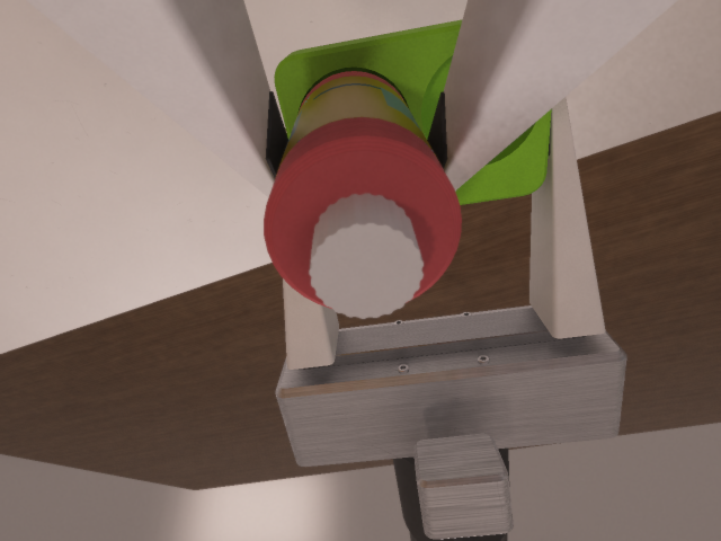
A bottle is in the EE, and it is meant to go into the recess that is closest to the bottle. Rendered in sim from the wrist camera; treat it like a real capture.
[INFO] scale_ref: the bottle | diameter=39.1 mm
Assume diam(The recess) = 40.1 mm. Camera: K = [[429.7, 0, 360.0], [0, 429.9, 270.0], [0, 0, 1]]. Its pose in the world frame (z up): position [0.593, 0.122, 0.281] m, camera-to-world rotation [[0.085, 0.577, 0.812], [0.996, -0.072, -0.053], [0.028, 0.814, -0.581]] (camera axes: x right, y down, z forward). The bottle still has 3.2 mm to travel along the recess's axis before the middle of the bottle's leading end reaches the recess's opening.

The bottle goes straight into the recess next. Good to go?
Not yet. Tilt the bottle's back end 2.5° left, pivoting on its leading end. Then push it straight in.
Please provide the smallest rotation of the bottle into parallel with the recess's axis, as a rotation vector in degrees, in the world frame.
[2, 0, 1]
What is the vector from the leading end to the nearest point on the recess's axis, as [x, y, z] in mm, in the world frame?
[0.1, 0.0, 0.0]
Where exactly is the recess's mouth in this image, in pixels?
(354, 130)
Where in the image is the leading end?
(353, 132)
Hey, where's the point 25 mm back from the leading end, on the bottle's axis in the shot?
(356, 156)
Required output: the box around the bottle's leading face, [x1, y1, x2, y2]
[302, 77, 405, 181]
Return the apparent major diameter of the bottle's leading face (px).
104
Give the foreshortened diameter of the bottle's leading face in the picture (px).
102
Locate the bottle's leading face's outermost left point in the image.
(302, 133)
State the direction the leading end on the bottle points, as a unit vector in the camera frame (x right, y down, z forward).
[-0.04, -0.55, 0.84]
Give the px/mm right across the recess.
2.9
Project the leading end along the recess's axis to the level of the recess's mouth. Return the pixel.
(354, 130)
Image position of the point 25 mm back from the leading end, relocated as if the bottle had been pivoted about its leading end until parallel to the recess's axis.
(352, 155)
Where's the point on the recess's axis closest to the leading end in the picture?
(354, 132)
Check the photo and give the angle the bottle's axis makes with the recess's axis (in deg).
2.5
